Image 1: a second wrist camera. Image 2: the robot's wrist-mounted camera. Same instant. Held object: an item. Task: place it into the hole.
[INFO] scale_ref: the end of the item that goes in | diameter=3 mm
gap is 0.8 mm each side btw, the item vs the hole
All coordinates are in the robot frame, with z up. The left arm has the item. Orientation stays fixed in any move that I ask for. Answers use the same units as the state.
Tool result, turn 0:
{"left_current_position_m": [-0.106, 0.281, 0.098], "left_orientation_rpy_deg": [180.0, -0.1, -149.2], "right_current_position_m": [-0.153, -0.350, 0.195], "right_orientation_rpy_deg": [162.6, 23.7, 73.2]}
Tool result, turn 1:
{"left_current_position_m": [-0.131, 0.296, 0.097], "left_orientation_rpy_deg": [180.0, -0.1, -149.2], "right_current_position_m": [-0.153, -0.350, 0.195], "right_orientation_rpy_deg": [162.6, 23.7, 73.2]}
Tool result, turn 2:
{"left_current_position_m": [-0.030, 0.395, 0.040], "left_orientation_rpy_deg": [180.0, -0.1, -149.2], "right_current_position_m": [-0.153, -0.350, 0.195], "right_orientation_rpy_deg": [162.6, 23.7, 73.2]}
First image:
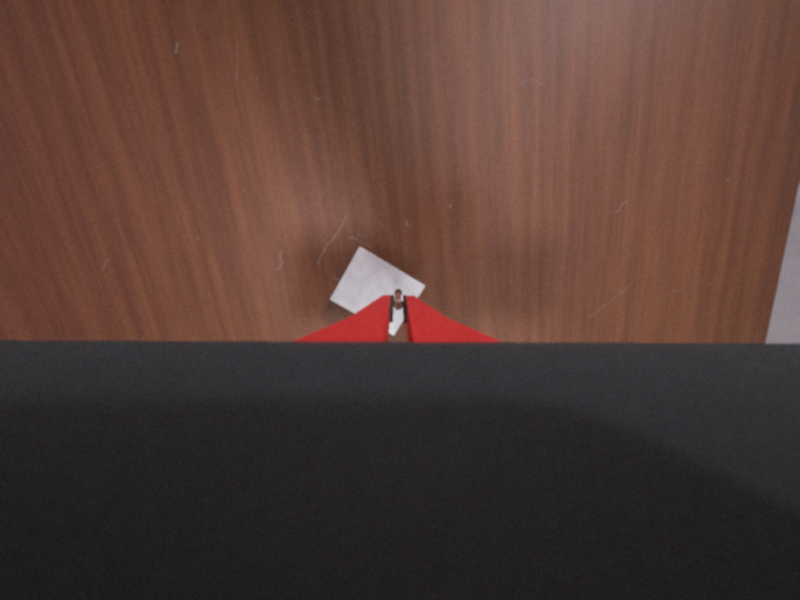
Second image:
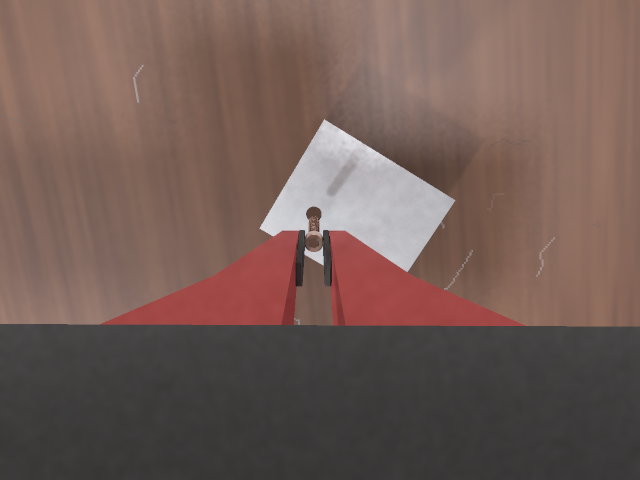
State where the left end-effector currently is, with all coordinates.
[-0.030, 0.395, 0.040]

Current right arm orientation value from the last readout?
[162.6, 23.7, 73.2]

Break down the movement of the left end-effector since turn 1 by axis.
[0.101, 0.099, -0.057]

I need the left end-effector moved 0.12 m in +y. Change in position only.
[0.000, 0.120, 0.000]
